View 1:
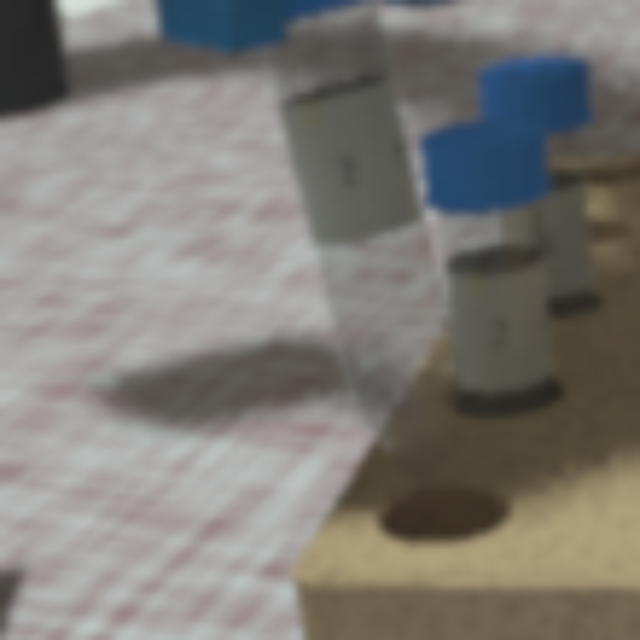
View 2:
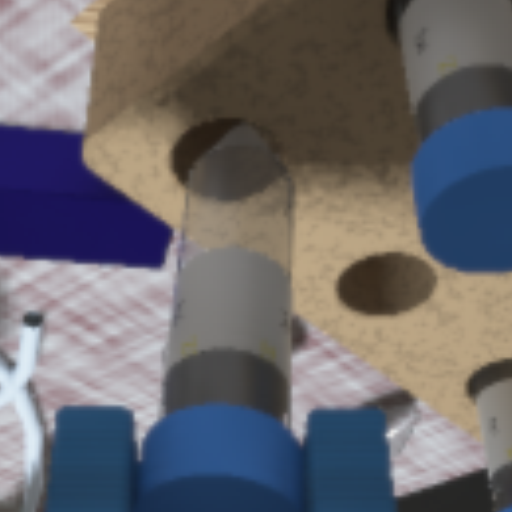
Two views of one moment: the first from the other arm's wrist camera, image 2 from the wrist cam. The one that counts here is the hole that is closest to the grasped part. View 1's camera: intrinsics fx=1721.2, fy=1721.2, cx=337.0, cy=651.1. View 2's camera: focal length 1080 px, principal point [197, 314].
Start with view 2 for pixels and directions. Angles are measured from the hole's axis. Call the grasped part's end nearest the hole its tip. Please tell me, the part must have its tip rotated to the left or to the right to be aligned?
To the left.
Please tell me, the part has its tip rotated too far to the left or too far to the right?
Too far to the right.
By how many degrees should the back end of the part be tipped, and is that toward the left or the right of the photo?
3°, toward the right.
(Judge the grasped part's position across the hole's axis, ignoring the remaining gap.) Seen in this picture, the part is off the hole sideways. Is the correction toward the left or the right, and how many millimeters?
Toward the left, 2.7 mm
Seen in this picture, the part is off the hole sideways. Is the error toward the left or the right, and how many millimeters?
Toward the right, 2.7 mm
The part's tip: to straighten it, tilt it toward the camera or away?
Toward, by 8°.
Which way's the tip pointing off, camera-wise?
Away from the camera.
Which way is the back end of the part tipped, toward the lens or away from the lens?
Toward the lens
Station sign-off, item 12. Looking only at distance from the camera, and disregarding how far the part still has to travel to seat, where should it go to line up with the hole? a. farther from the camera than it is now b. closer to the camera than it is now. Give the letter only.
a
